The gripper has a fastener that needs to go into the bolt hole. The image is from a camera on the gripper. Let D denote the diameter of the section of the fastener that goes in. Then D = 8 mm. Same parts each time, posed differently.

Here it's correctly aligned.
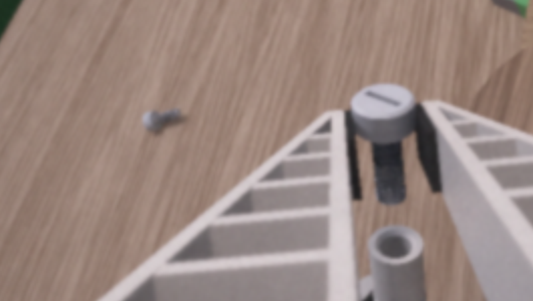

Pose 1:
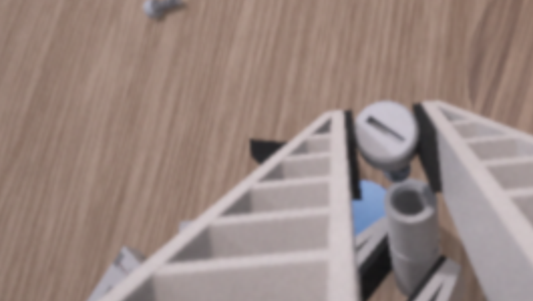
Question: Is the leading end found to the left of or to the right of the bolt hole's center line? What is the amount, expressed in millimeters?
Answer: Left, 3 mm
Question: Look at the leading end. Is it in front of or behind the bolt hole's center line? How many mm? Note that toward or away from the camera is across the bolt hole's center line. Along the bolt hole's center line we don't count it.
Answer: Behind, 4 mm
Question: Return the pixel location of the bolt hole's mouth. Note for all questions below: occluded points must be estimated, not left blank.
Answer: (410, 200)
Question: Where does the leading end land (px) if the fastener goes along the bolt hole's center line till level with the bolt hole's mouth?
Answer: (399, 189)
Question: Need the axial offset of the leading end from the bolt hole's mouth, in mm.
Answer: 8 mm

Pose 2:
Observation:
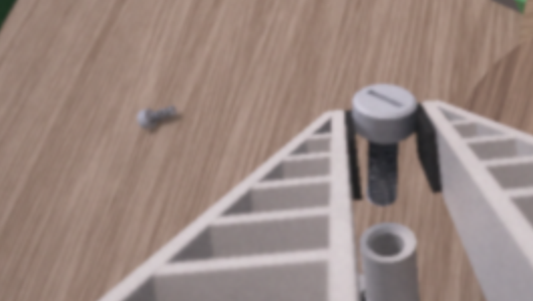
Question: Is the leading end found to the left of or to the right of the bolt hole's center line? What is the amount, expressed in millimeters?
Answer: 0 mm
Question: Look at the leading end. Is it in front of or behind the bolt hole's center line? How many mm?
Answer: Behind, 4 mm
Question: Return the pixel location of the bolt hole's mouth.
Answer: (387, 241)
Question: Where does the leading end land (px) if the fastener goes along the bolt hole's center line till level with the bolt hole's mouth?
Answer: (384, 230)
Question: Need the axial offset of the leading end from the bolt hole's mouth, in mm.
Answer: 11 mm

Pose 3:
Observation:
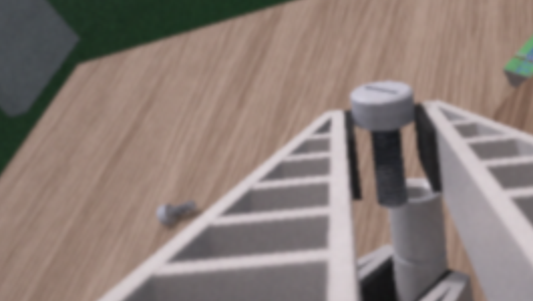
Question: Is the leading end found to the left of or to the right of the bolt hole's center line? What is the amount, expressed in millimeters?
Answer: Left, 6 mm
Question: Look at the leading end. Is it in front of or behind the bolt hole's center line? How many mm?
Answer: In front, 10 mm
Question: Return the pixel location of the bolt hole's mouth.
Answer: (414, 189)
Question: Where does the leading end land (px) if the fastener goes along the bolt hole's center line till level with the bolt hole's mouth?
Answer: (393, 208)
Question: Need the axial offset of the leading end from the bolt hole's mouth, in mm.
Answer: 2 mm

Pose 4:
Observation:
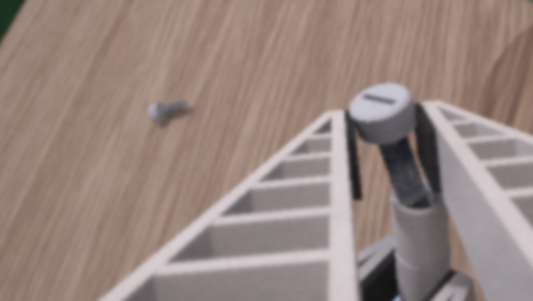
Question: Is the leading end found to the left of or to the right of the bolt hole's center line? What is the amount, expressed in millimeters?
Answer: Left, 2 mm
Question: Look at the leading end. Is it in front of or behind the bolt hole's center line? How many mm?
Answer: 0 mm
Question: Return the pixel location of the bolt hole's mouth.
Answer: (418, 195)
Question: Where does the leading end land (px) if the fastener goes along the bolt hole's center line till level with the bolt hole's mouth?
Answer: (411, 196)
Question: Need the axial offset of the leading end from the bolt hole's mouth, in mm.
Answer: 1 mm
